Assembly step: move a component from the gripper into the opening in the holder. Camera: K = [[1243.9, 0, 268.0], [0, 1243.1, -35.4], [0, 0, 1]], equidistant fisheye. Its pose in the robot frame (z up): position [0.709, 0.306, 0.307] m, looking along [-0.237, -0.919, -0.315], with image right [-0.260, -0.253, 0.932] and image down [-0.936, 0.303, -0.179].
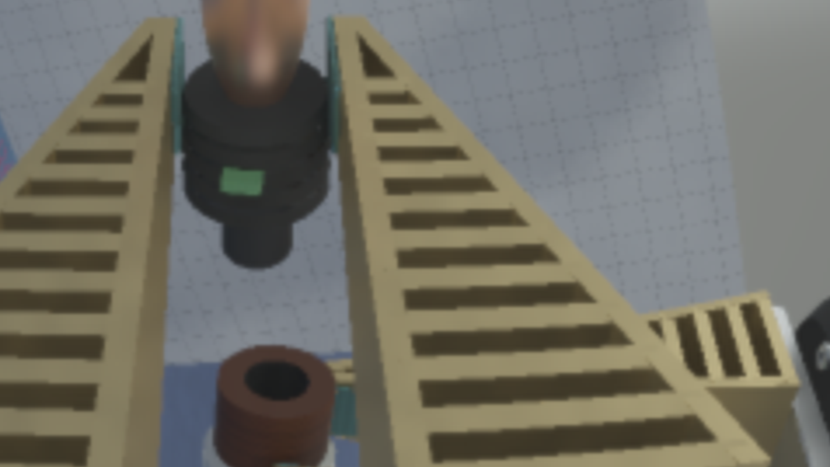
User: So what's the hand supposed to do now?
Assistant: Tilt the component's rear end 4° right and 10° away from the camera, pivoting on its tip. Move the component 5 mm right and 3 mm away from the camera. Then slide it straight in.

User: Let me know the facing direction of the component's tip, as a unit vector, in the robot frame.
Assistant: [-0.93, -0.19, -0.31]

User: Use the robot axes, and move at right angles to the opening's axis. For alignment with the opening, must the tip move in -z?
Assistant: No

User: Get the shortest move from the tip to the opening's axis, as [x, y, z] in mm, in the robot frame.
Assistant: [-1.5, -4.3, 4.0]

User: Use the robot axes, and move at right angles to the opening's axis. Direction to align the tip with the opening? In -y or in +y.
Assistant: -y

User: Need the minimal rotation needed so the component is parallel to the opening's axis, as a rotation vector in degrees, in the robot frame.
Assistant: [4, -2, -10]
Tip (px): (257, 247)
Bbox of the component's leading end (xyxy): [223, 225, 290, 269]
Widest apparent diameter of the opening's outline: 66 px
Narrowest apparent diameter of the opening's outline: 40 px
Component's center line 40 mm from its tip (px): (255, 21)
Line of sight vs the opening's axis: 52°
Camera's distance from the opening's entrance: 20.7 cm
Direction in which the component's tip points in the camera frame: [0.00, 0.87, 0.49]
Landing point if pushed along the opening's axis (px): (244, 389)
